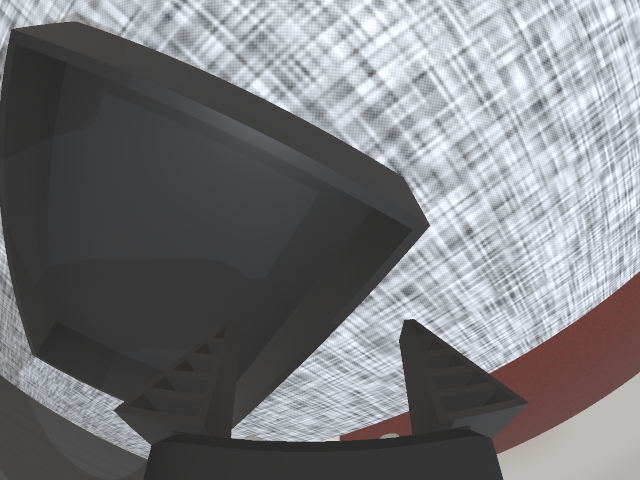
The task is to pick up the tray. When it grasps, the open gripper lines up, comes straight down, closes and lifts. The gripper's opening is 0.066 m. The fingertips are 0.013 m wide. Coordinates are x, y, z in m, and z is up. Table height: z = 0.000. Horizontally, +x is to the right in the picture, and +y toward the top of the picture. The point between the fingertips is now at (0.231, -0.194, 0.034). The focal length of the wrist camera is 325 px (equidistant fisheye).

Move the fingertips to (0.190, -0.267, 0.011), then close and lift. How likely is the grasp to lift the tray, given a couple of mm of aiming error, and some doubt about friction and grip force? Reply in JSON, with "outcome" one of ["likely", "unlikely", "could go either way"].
{"outcome": "likely"}

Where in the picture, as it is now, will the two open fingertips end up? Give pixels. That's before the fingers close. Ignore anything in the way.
(202, 373) and (306, 377)

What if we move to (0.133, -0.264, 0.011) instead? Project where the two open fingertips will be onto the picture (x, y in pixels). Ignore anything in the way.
(125, 361) and (213, 370)
